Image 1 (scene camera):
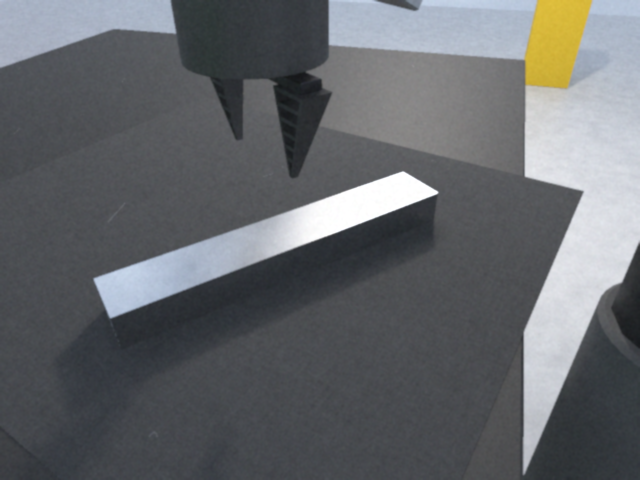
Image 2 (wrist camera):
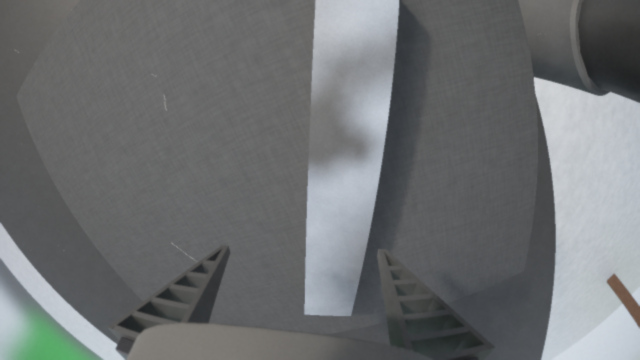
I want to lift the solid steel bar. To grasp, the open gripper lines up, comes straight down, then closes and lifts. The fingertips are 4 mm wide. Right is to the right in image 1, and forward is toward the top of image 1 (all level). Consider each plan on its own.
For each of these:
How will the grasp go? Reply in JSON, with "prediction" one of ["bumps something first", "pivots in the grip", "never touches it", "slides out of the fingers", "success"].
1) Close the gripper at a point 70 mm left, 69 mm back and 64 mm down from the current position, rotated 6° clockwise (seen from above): {"prediction": "pivots in the grip"}
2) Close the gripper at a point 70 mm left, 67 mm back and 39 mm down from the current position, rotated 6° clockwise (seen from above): {"prediction": "never touches it"}
